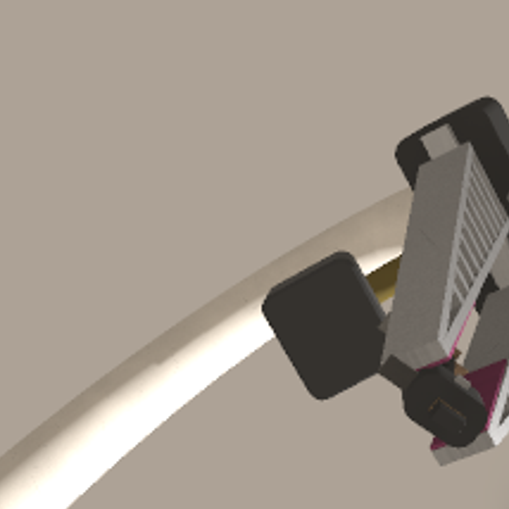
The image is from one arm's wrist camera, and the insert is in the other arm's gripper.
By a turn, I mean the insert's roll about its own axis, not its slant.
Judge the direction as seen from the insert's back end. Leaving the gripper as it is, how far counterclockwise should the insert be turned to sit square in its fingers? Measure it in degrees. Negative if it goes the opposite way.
25
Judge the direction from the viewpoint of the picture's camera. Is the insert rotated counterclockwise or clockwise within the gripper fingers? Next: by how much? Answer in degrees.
Counterclockwise, 25°
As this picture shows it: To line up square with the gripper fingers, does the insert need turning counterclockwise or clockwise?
Clockwise
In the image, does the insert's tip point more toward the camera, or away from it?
Toward
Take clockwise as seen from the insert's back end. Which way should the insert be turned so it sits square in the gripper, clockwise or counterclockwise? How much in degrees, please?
Counterclockwise, 25°
